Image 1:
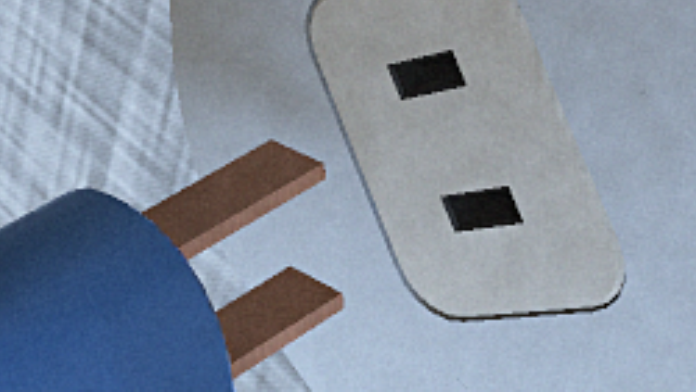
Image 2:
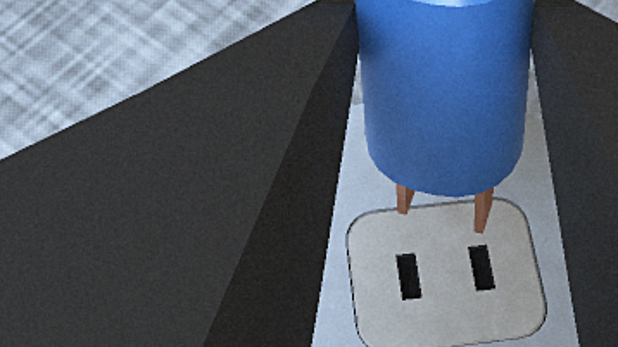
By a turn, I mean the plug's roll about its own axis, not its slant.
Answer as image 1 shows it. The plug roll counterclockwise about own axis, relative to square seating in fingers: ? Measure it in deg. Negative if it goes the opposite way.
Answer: -16

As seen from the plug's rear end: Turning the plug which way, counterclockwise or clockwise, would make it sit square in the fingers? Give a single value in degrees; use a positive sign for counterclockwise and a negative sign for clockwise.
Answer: +16

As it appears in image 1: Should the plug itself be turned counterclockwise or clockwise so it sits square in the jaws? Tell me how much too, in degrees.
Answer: counterclockwise, 16°

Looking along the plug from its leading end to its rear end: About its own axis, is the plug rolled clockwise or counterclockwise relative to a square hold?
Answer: counterclockwise

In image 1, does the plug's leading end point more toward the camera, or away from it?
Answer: away
